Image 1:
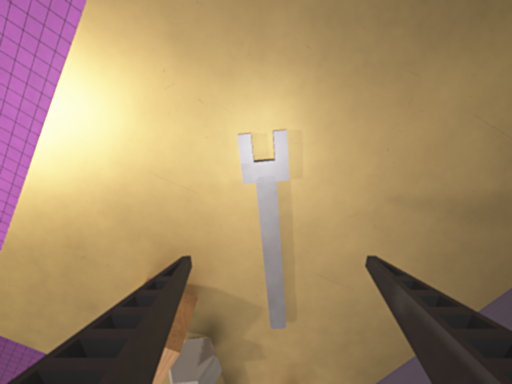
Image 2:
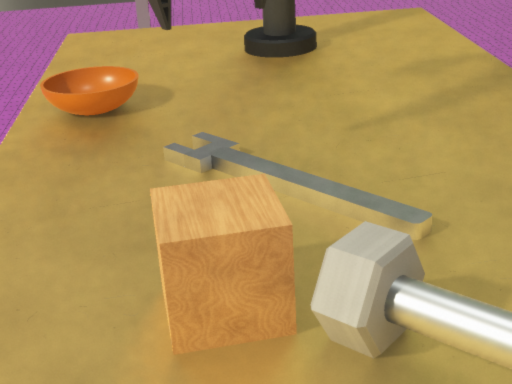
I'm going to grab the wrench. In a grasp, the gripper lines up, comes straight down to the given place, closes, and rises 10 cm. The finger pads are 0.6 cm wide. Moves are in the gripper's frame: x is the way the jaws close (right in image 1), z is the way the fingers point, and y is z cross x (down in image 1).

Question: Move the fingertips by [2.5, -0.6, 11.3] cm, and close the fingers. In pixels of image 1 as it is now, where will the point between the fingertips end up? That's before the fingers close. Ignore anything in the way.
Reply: [293, 179]

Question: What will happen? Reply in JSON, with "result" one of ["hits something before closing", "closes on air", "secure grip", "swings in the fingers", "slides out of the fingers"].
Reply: {"result": "hits something before closing"}

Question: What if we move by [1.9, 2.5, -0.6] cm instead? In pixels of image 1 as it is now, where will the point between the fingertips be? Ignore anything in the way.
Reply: [317, 310]

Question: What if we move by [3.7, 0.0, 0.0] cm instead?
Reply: [357, 260]

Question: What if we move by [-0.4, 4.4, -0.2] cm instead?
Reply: [269, 330]

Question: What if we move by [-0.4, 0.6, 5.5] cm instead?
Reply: [265, 219]

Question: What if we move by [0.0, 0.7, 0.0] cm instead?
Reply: [278, 272]

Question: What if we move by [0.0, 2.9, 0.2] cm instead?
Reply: [276, 304]
